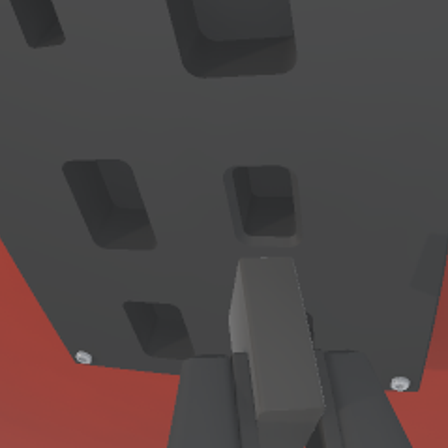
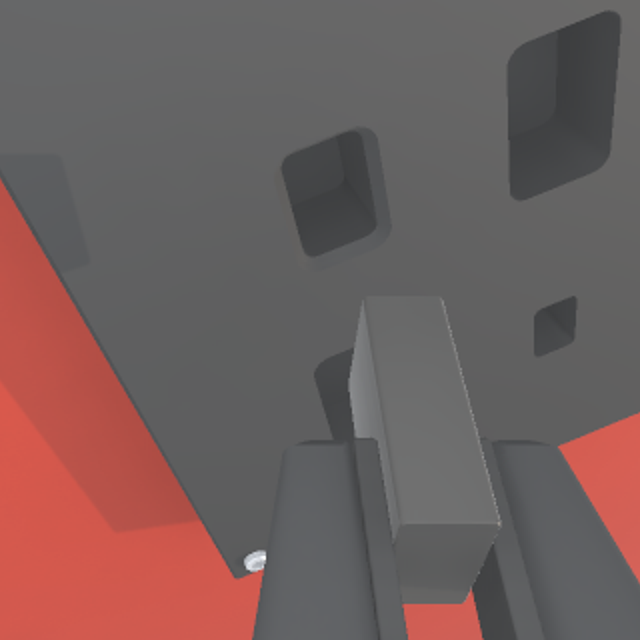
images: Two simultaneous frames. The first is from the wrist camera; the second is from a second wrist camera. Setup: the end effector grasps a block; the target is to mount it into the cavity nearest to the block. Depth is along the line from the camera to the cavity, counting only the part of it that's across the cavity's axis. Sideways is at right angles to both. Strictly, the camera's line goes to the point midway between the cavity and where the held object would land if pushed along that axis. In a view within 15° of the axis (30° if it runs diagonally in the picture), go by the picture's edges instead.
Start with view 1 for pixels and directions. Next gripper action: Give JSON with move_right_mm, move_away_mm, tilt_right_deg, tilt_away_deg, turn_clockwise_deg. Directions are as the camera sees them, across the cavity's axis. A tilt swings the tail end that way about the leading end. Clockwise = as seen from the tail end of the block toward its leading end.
{"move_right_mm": -1.7, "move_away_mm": 3.2, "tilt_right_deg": -16, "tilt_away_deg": 3, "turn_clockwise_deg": -15}
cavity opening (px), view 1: [264, 208]
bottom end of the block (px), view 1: [259, 290]
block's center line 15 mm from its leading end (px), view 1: [272, 373]
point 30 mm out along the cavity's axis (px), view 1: [235, 346]
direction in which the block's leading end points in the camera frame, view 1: [0.00, -0.69, 0.72]
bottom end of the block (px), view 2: [392, 343]
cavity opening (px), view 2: [335, 203]
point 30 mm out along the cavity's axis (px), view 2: [451, 381]
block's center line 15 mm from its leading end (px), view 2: [416, 466]
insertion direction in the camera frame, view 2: [-0.28, -0.62, 0.73]
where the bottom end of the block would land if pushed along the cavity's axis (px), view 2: [321, 226]
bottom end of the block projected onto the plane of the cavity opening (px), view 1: [276, 197]
